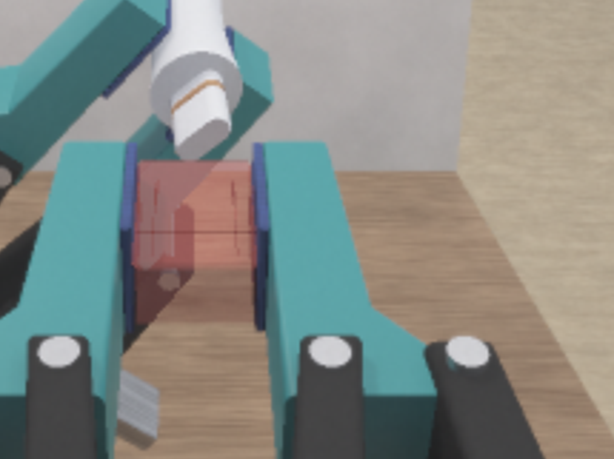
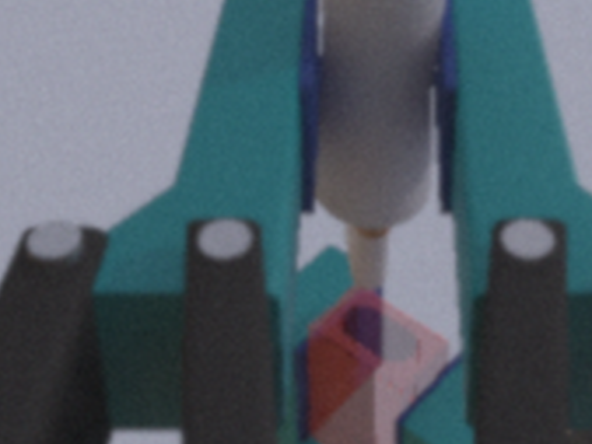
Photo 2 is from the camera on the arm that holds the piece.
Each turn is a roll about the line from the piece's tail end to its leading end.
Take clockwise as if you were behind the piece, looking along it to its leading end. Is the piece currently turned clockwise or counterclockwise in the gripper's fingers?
Counterclockwise

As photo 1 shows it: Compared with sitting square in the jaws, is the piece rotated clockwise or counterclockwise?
Clockwise
